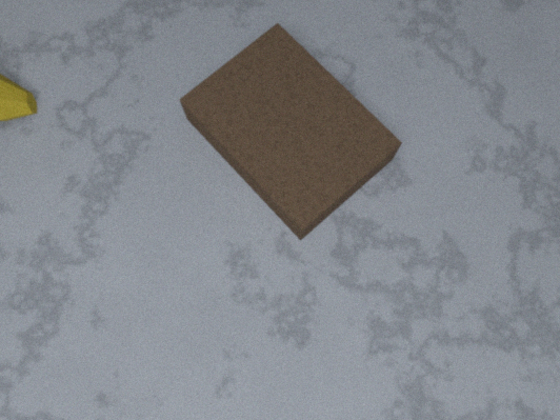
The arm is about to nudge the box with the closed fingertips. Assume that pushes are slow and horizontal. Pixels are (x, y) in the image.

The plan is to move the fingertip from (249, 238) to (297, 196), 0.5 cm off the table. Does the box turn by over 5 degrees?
Yes
